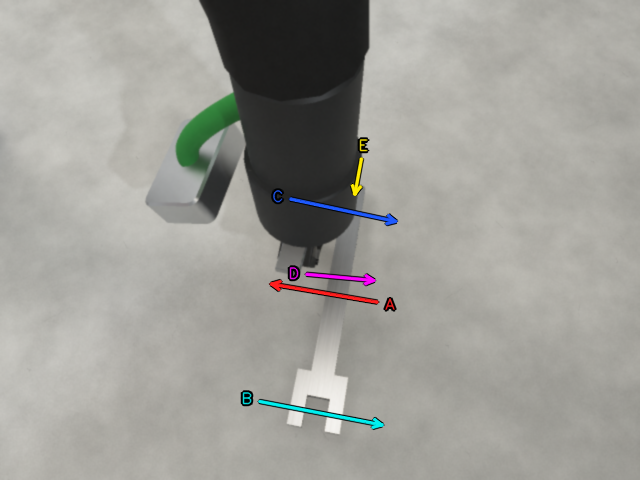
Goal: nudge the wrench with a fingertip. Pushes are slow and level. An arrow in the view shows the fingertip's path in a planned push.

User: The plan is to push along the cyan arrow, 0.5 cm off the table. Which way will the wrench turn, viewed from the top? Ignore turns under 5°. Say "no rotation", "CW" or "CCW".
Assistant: CCW
